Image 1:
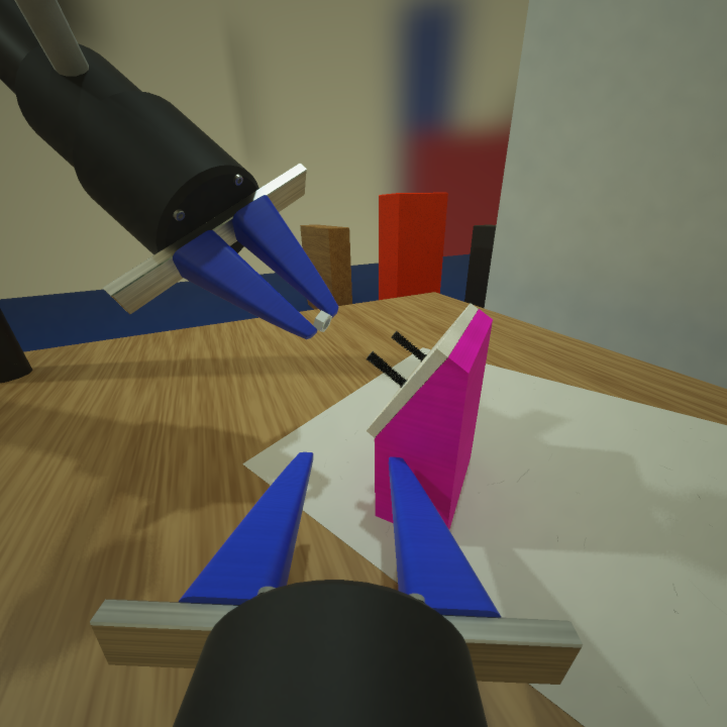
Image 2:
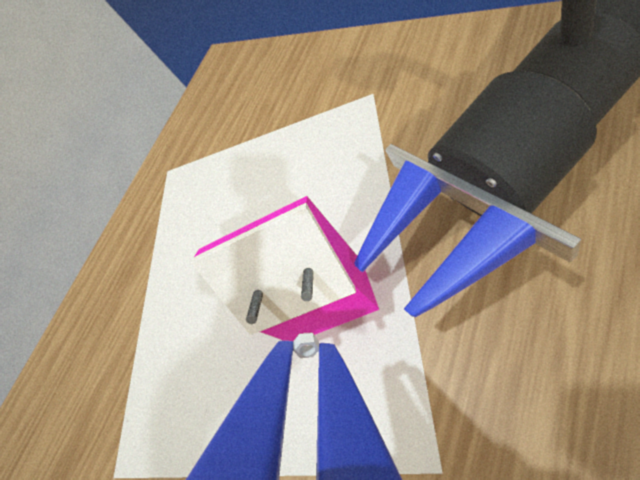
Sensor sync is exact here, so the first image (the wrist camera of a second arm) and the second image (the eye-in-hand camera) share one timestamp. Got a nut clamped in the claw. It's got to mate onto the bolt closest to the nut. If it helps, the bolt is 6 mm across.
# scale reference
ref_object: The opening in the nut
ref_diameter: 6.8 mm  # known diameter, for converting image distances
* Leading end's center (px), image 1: (326,323)
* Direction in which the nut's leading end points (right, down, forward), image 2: [-0.14, -0.54, 0.83]

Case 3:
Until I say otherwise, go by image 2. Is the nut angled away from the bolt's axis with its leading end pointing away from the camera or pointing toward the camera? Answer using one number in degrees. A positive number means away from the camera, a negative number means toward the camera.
-4
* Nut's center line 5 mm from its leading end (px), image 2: (307,350)
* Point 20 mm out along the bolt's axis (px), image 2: (304,324)

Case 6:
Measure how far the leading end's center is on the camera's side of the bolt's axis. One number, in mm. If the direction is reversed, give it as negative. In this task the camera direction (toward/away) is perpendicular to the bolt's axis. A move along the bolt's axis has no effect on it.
-2

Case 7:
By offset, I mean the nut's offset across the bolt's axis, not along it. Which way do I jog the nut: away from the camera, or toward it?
toward
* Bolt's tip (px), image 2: (306,297)
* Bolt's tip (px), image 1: (369,355)

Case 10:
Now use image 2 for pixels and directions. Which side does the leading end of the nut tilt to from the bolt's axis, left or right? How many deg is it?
9° left
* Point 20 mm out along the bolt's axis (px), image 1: (339,330)

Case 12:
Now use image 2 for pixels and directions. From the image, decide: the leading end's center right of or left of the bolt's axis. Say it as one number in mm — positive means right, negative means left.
1
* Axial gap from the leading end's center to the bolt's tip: 28 mm
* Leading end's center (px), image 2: (305,340)
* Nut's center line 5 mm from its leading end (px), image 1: (318,319)
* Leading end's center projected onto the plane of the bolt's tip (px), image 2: (308,300)
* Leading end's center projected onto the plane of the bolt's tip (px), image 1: (367,357)
